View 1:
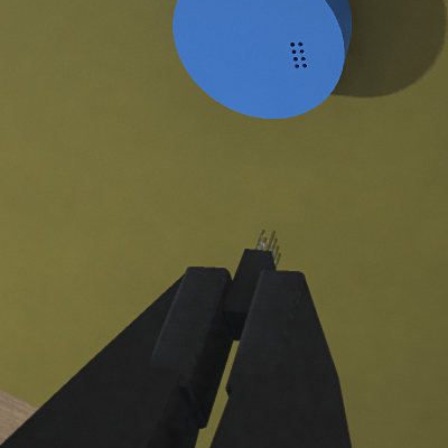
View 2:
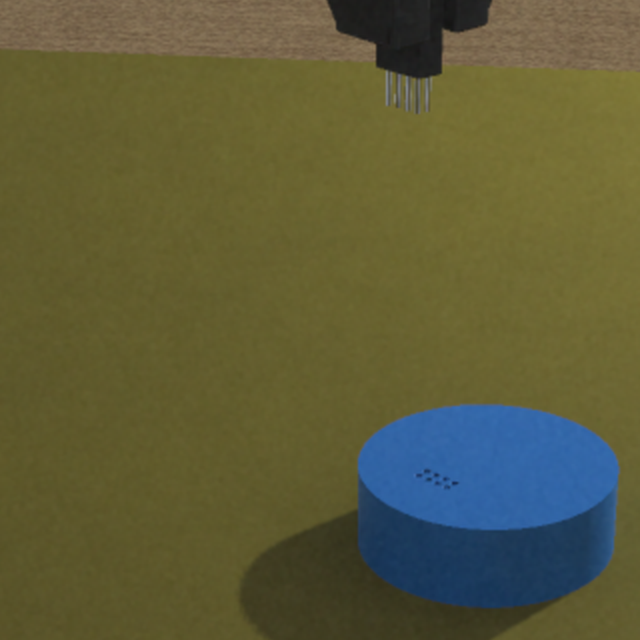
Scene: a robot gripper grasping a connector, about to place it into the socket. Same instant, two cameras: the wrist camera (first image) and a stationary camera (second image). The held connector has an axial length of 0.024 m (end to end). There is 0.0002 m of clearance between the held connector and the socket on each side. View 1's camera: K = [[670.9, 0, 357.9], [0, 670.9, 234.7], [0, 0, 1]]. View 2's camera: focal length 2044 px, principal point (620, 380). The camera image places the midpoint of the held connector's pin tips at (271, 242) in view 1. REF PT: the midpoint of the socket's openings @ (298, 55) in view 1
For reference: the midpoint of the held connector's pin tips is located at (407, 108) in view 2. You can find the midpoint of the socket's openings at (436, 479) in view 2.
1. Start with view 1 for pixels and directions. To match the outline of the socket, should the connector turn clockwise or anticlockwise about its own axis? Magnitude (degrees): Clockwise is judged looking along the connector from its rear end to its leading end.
3° anticlockwise
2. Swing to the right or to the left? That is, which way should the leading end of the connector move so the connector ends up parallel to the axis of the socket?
left
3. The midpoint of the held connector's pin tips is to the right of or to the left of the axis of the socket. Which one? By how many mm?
9 mm right
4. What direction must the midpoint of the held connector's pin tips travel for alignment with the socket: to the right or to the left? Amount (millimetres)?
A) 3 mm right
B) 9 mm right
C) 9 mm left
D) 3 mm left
C
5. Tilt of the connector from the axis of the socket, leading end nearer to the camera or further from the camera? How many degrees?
3° nearer
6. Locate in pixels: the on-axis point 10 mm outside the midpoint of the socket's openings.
(292, 72)
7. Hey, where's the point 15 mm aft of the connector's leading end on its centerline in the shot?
(253, 293)
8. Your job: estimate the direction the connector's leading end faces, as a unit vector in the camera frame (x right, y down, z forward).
[0.17, -0.72, 0.67]
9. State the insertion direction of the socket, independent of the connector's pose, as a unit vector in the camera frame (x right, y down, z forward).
[0.12, -0.70, 0.70]
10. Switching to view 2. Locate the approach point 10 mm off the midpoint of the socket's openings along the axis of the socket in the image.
(437, 436)
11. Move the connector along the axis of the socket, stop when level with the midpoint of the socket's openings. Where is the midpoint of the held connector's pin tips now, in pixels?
(402, 492)
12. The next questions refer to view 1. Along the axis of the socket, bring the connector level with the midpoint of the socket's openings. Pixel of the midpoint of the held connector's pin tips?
(326, 58)
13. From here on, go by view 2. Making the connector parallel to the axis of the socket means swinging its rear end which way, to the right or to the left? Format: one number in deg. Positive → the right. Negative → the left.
-1
